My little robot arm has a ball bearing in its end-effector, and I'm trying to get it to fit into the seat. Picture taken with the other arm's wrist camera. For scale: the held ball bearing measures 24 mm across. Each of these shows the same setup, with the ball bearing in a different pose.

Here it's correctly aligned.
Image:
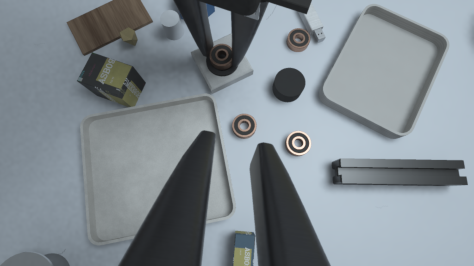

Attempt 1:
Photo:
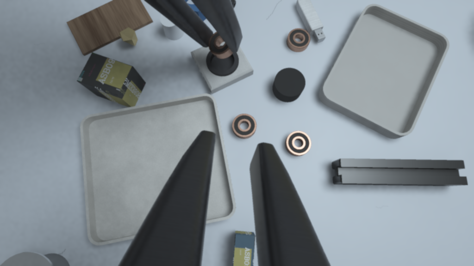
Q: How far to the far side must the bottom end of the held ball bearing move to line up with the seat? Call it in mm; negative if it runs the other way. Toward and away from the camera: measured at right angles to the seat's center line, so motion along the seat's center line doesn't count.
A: 1.4
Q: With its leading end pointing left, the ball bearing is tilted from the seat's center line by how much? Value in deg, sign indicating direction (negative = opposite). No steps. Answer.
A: -21
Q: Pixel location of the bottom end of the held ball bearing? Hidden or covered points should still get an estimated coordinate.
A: x=224, y=46

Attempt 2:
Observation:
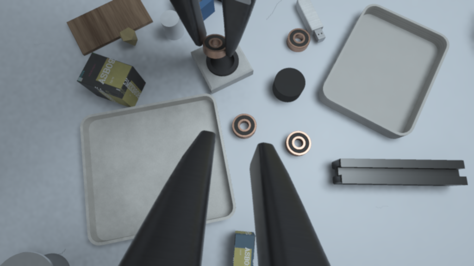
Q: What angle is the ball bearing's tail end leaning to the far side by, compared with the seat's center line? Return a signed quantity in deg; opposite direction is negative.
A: 15
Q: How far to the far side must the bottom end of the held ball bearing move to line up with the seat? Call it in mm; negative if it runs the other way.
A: -3.2
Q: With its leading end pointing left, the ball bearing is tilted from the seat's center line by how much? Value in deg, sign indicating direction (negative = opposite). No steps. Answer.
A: 7
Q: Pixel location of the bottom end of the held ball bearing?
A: x=215, y=49

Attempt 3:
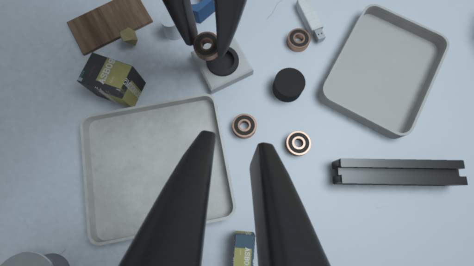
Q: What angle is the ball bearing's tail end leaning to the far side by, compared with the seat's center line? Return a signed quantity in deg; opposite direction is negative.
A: -6
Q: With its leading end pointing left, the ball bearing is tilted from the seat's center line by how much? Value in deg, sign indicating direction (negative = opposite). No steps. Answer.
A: -5
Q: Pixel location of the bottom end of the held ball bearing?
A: x=207, y=48

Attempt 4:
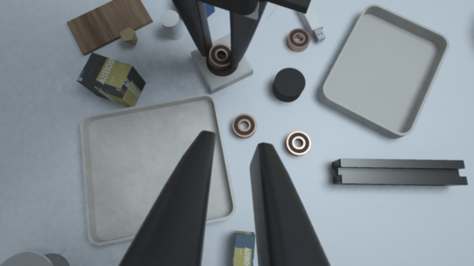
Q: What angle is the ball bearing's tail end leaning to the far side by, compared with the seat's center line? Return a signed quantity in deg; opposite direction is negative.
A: -5
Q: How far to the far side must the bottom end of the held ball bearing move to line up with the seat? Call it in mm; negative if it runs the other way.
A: 0.5
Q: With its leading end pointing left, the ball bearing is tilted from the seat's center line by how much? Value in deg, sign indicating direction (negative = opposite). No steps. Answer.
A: 10
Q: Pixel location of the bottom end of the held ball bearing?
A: x=220, y=58

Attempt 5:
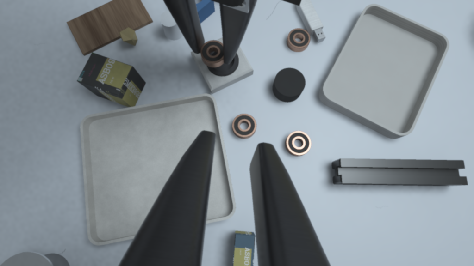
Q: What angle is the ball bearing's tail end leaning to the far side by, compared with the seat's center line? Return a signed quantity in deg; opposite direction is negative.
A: 0
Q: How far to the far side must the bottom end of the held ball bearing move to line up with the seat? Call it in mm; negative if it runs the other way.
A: 2.5
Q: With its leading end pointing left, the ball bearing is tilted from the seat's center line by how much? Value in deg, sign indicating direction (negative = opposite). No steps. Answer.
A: 0
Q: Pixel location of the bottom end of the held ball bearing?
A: x=213, y=55

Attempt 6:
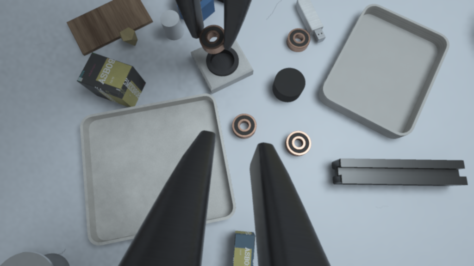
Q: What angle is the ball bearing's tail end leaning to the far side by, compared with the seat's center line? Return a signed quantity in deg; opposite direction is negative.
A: -1
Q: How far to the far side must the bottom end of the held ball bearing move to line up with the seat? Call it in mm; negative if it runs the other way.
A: -3.4
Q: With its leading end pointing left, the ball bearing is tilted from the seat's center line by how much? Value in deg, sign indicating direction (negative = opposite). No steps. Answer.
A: -8
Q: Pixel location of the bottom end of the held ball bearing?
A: x=214, y=41

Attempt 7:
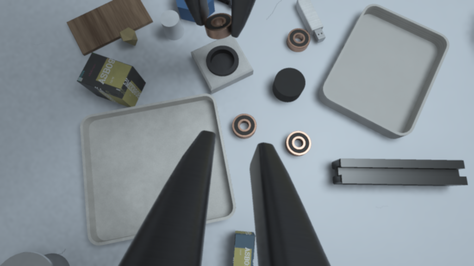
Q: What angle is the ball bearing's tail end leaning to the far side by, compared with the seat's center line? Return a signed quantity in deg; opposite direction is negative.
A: 21
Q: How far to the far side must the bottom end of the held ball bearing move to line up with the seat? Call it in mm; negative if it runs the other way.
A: -1.7
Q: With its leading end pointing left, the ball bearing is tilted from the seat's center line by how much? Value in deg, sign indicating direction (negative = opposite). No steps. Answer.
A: -6
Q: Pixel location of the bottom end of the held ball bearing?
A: x=220, y=30
